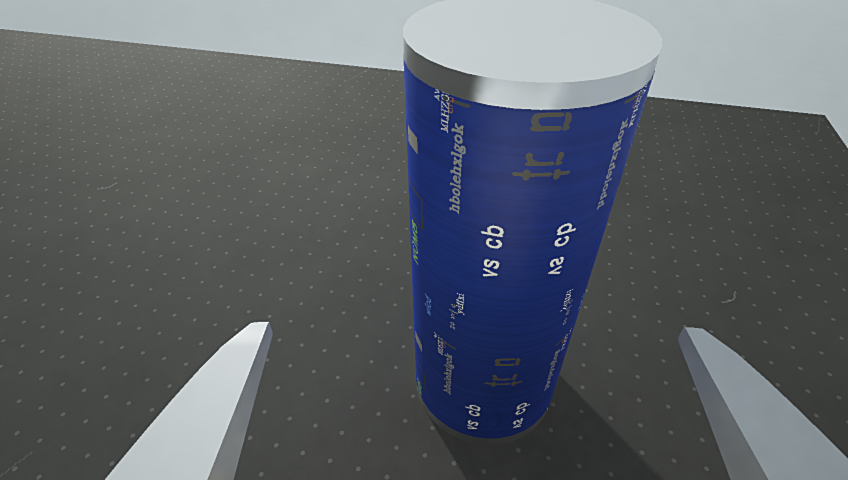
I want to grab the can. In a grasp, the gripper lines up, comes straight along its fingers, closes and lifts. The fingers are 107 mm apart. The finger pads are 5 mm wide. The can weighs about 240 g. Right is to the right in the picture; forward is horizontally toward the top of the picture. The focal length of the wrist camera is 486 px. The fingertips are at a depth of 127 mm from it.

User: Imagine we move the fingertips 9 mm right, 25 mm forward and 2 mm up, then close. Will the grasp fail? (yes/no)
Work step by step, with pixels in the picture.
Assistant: Open fingertips: (318, 256) and (680, 259)
Their height above the table: 69 mm
Way in: clear.
The fingers overlap it by 24 mm from their tips.
Width at the pads: 51 mm
Once gripped, the pads press on it about 5° from head-on.
Weight: about 240 g
Center of mass: (498, 257)
The pads can hold that.
Answer: no

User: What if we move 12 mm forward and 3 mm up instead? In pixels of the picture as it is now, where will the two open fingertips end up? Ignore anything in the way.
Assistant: (279, 285) and (666, 289)

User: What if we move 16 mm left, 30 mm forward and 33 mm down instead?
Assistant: (267, 318) and (569, 321)
